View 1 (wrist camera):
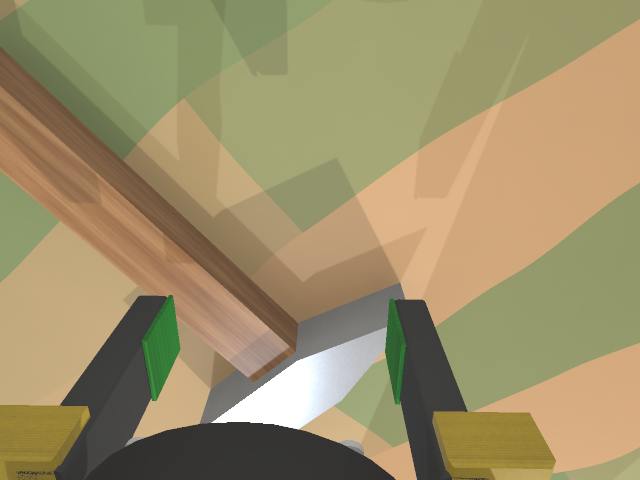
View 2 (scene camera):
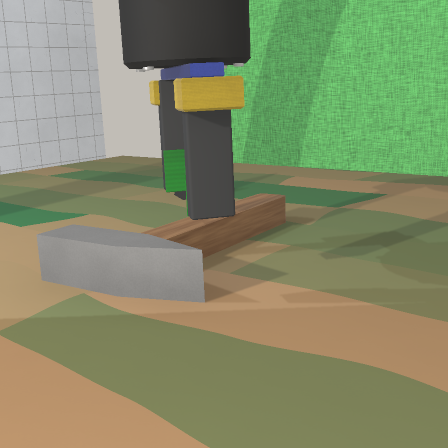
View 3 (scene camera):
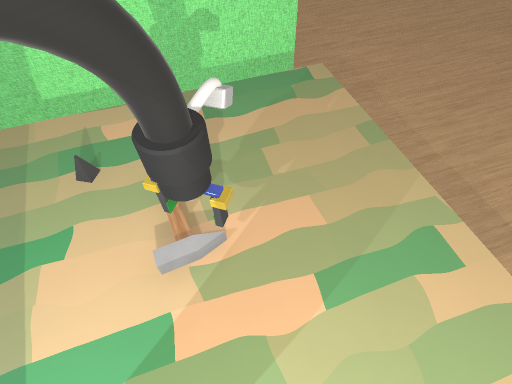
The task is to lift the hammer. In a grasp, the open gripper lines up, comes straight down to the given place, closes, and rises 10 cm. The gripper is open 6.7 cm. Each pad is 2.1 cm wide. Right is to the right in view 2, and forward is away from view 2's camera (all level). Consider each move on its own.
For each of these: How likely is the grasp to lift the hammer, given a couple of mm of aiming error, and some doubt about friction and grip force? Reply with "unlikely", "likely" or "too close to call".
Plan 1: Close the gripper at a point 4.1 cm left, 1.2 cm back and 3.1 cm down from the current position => too close to call
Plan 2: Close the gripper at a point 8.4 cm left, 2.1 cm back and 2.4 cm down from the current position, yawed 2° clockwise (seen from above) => unlikely
